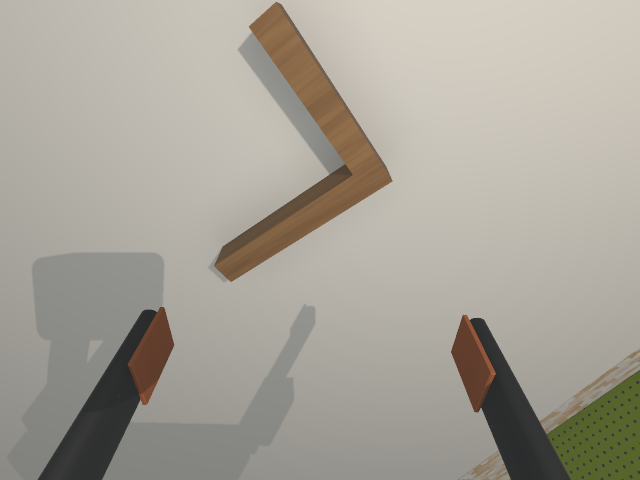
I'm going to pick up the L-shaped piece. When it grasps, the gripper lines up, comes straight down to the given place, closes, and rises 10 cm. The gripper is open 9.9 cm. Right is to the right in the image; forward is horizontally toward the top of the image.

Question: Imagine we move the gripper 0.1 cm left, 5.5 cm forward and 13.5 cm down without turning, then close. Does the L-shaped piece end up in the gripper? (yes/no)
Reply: yes
